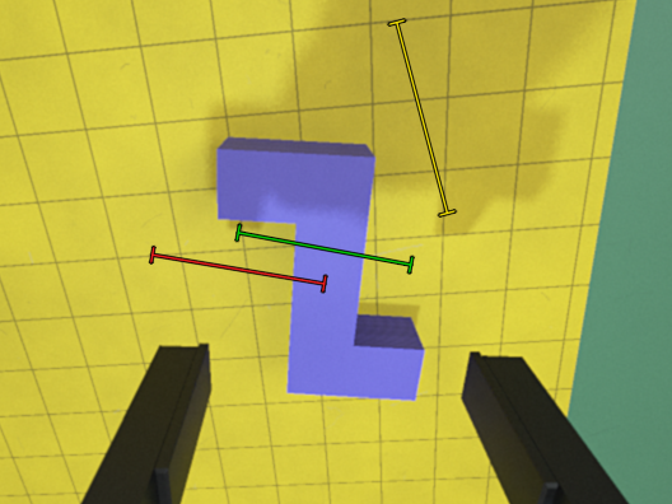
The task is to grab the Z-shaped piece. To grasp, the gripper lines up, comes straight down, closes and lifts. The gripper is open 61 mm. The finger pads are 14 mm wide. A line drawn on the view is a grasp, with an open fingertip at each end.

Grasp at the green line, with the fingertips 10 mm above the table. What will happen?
It's held firmly, and lifts cleanly.
